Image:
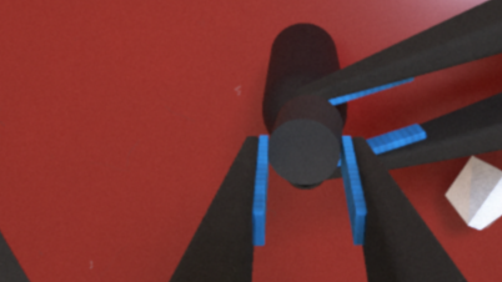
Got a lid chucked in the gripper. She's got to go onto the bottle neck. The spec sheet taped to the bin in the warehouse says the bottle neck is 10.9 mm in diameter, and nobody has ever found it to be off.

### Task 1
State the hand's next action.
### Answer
Tilt the lid's tail end 6 degrees right, pivoting on its leading end. Shift the lid 1 mm left and 14 mm to the far side. Then slide it straight on.
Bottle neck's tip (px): (305, 171)
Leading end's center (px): (309, 125)
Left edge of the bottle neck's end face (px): (284, 171)
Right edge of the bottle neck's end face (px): (327, 170)
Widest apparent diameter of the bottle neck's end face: 43 px
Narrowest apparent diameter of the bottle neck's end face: 38 px
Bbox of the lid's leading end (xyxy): [276, 94, 342, 155]
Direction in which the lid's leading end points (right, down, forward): [0.10, -0.30, 0.95]
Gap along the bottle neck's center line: 3 mm
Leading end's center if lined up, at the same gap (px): (306, 176)
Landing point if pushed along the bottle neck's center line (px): (309, 121)
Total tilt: 6 degrees
